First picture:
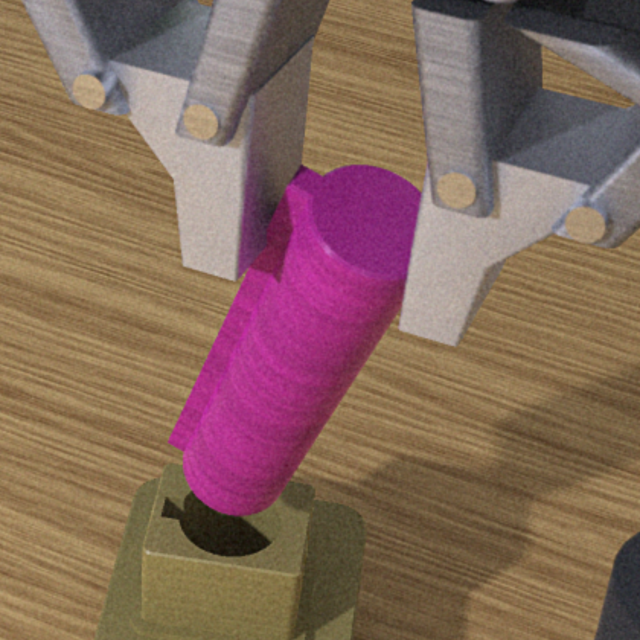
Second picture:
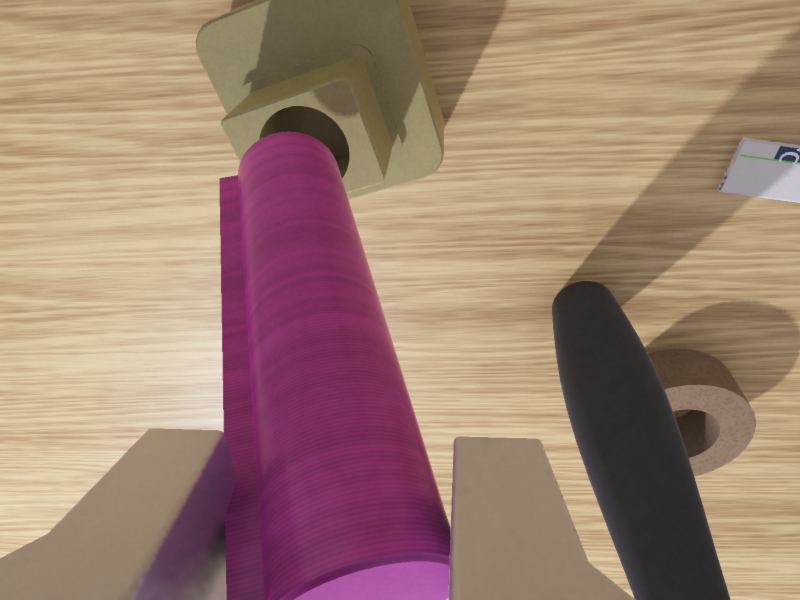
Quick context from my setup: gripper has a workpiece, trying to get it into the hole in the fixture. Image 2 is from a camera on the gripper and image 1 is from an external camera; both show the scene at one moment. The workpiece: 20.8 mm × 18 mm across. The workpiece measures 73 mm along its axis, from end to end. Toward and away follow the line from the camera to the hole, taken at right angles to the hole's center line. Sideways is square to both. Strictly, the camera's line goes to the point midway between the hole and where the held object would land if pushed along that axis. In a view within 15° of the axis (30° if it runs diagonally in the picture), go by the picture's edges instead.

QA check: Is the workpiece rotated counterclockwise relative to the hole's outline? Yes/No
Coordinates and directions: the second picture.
No

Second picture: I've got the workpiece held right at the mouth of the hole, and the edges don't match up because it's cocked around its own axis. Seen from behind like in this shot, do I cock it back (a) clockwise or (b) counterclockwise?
b

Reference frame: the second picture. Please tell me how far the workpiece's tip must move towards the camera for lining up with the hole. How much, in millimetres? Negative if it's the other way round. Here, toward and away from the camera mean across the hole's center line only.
0.1

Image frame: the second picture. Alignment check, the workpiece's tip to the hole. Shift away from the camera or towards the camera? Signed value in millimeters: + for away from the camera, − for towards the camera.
-0.1

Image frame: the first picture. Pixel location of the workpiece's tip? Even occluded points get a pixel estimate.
[234, 468]

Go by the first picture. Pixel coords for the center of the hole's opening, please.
[230, 516]

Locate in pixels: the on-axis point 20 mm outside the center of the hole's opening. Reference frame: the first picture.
[237, 436]

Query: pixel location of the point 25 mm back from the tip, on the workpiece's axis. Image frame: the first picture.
[273, 397]

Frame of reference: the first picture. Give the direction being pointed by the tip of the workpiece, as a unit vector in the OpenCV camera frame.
[-0.25, 0.47, 0.85]

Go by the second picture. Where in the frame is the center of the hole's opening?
[304, 152]

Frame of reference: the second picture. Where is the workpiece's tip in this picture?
[289, 176]

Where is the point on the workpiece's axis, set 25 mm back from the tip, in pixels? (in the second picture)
[305, 263]

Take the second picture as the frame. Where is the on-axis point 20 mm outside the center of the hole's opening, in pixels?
[279, 194]

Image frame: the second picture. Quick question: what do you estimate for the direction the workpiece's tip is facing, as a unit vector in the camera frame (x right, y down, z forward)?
[-0.25, -0.67, 0.70]

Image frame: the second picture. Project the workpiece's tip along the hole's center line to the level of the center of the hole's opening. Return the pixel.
[303, 152]

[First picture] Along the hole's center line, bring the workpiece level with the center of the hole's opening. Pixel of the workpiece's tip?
[230, 516]
